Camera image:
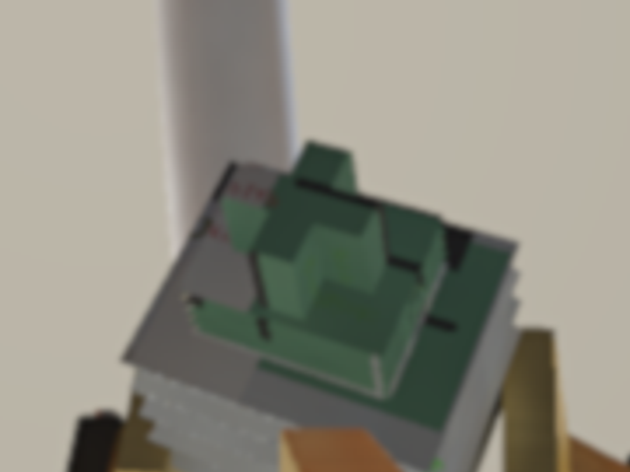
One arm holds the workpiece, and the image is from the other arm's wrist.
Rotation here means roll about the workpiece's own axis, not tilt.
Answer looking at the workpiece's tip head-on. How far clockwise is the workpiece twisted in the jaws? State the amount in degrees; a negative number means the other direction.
17
